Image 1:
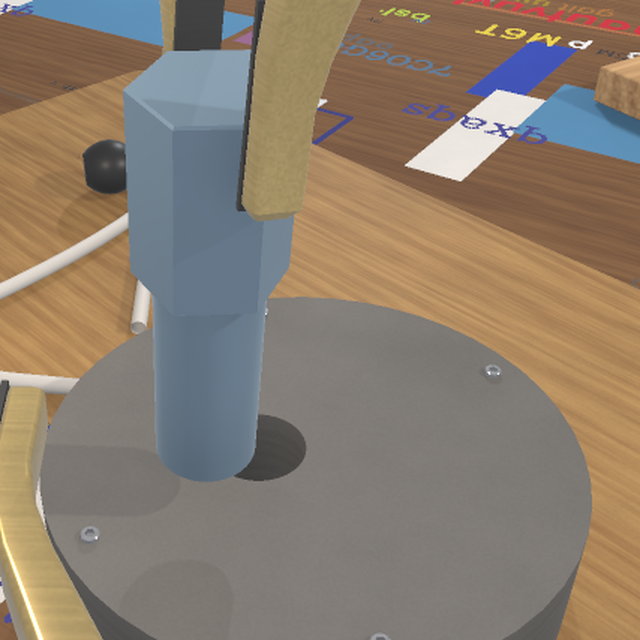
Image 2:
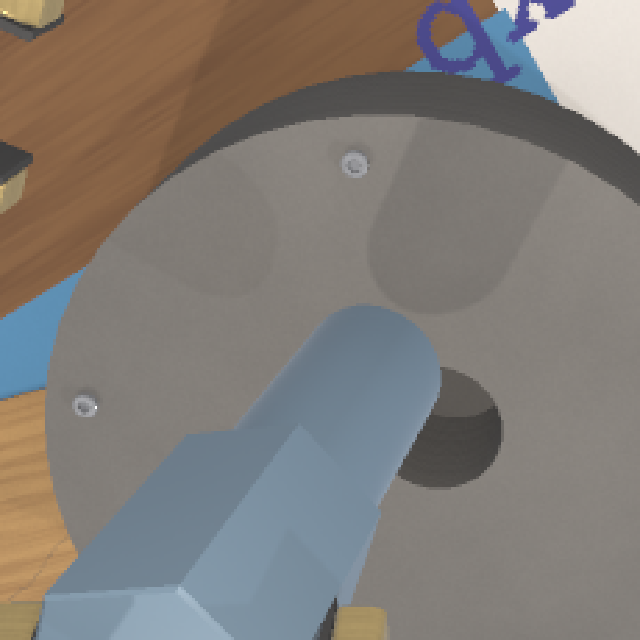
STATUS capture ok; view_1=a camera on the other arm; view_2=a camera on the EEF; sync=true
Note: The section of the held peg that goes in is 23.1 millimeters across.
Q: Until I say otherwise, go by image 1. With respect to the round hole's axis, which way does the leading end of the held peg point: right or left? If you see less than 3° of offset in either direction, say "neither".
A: neither
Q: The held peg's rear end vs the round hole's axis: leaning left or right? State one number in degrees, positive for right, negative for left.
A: 2
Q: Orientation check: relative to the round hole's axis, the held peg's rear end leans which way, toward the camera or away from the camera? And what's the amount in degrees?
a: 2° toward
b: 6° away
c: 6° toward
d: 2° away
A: c
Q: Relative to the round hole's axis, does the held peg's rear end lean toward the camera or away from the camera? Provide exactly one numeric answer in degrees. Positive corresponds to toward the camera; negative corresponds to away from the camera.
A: 6
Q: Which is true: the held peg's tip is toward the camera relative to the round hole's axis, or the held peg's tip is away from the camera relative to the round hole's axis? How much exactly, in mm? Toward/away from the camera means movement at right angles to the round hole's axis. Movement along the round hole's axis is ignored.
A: Toward, 14 mm
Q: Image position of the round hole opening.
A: (257, 446)
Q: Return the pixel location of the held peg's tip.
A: (205, 447)
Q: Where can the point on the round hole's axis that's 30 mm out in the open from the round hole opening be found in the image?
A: (258, 351)
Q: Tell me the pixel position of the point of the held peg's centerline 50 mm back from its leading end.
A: (209, 280)
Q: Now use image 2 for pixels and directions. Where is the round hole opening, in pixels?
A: (435, 429)
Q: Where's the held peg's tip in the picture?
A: (375, 367)
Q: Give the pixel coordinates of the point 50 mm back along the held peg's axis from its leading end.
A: (277, 511)
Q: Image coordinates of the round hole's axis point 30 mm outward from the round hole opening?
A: (413, 509)
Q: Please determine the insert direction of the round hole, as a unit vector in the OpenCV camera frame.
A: [0.06, -0.50, 0.86]
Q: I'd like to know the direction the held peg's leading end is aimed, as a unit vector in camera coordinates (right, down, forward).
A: [0.17, -0.49, 0.85]
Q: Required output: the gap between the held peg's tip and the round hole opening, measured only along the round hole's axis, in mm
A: 13 mm
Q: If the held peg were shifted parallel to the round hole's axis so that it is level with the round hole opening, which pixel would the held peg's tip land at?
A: (386, 338)
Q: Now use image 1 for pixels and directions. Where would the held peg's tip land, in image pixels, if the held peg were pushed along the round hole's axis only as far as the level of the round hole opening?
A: (206, 487)
